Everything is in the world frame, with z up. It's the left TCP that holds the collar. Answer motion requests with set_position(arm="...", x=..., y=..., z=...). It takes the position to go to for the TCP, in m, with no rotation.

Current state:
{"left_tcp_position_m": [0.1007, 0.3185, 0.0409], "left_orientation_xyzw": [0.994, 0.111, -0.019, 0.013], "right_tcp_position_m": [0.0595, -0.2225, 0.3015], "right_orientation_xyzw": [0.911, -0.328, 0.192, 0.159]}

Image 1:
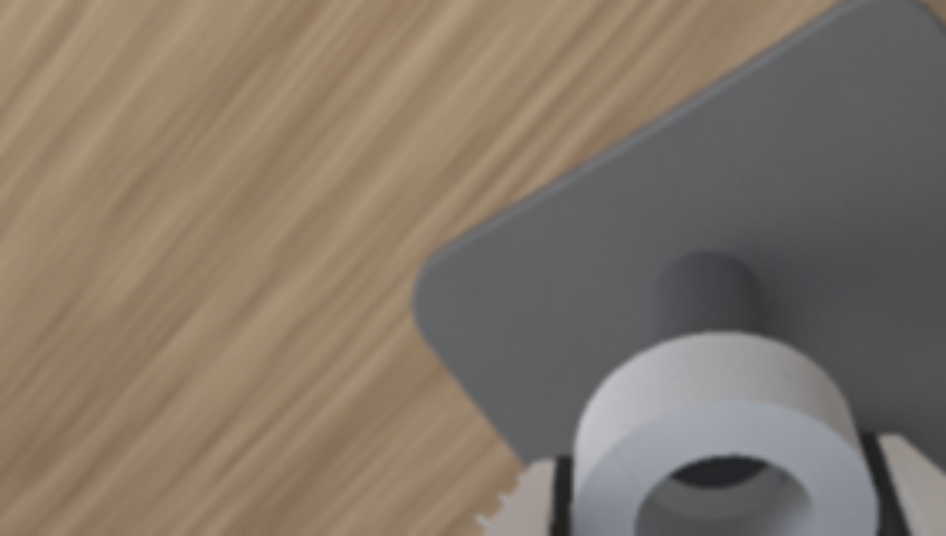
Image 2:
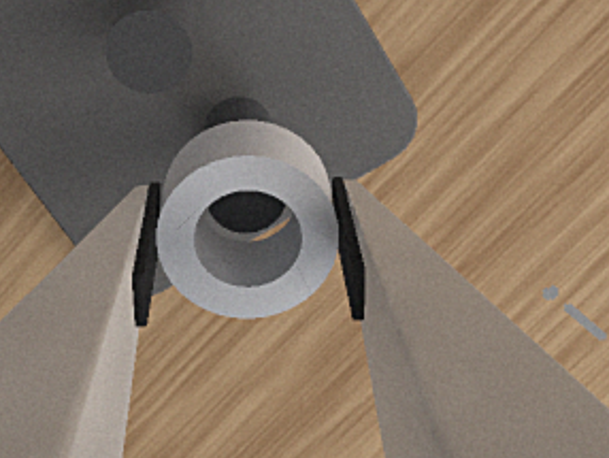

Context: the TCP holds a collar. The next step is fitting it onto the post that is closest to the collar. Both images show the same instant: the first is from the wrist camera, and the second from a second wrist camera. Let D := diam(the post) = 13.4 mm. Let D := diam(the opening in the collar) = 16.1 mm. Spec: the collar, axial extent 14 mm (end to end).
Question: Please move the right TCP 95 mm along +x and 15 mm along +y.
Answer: set_position(arm="right", x=0.1545, y=-0.2075, z=0.3015)
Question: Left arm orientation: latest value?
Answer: [0.994, 0.111, -0.019, 0.013]
